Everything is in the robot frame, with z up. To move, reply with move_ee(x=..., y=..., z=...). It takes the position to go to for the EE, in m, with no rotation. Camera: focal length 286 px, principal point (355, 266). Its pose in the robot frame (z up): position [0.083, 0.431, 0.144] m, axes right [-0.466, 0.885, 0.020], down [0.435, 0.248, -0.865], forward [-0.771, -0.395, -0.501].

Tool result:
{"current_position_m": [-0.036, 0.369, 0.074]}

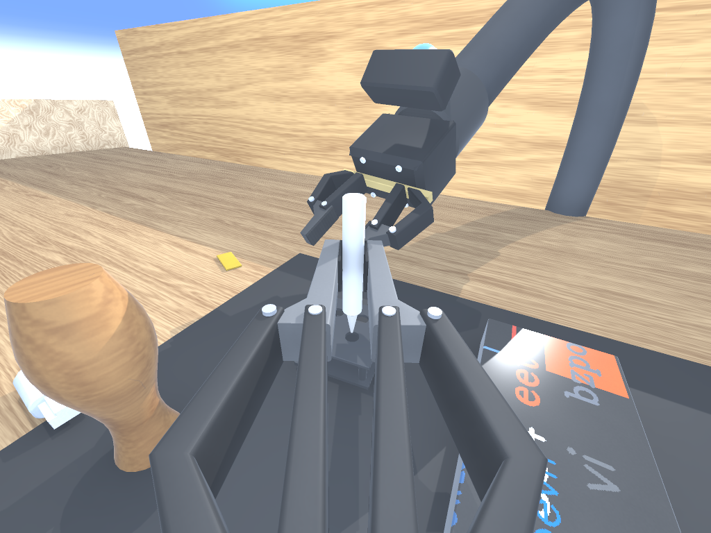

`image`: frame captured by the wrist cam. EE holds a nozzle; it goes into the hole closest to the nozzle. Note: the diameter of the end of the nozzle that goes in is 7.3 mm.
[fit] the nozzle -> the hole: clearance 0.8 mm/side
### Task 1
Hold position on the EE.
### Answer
move_ee(x=-0.036, y=0.369, z=0.074)
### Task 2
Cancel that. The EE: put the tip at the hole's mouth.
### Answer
move_ee(x=-0.035, y=0.370, z=0.072)
